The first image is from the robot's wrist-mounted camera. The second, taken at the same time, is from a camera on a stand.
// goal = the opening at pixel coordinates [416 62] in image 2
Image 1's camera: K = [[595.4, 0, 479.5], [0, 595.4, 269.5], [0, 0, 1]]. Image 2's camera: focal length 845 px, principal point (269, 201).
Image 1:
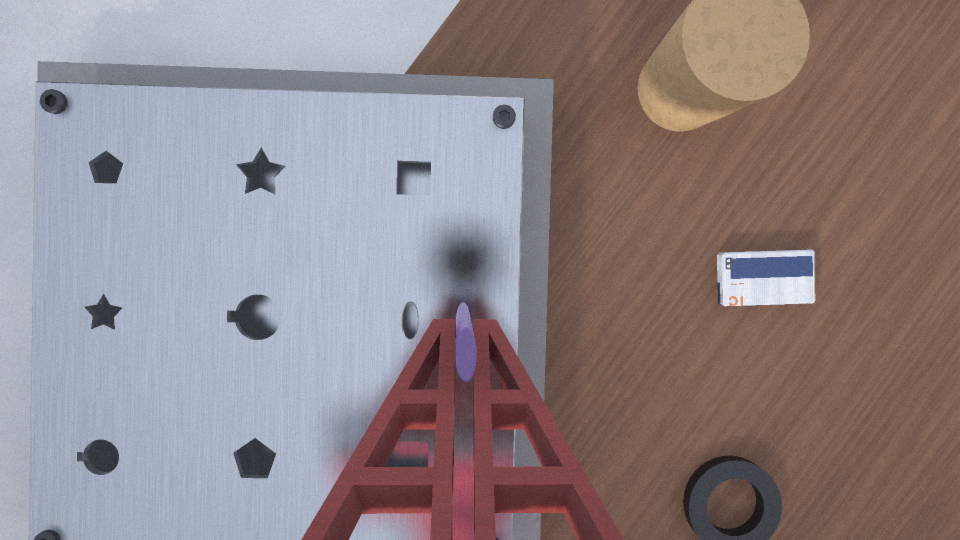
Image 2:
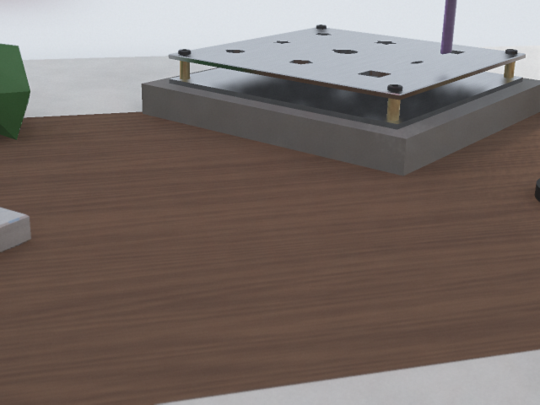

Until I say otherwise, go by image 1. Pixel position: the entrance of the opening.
(410, 321)
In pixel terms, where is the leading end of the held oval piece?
(463, 320)
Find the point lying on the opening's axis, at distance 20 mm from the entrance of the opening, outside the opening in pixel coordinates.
(402, 329)
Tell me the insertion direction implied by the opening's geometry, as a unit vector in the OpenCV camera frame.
[-0.02, -0.02, 1.00]
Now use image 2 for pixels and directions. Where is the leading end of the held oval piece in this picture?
(446, 52)
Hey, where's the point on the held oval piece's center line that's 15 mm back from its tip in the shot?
(449, 20)
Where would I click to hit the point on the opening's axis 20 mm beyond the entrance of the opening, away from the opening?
(420, 19)
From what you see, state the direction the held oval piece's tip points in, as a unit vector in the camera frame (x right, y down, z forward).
[-0.02, 0.93, 0.36]
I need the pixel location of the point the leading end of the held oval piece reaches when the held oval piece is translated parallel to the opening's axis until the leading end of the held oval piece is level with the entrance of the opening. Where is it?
(444, 65)
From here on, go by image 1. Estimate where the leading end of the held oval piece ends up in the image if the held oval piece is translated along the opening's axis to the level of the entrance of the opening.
(463, 318)
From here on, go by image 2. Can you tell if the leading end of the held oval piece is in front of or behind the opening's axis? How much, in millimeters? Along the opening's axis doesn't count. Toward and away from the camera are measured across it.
5.6 mm in front
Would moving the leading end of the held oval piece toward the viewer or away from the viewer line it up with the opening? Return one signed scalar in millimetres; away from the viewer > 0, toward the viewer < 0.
5.6
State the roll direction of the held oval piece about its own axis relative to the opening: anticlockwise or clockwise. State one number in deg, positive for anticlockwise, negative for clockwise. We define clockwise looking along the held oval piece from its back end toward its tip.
1.3
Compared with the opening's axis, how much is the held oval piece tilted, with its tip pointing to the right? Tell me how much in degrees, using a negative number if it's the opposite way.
-0.5
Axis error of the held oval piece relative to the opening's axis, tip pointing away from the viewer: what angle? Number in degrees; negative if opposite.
0.9
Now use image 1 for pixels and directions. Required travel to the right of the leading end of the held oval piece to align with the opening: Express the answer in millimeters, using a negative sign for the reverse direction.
-14.2
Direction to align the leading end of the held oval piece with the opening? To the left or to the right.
left
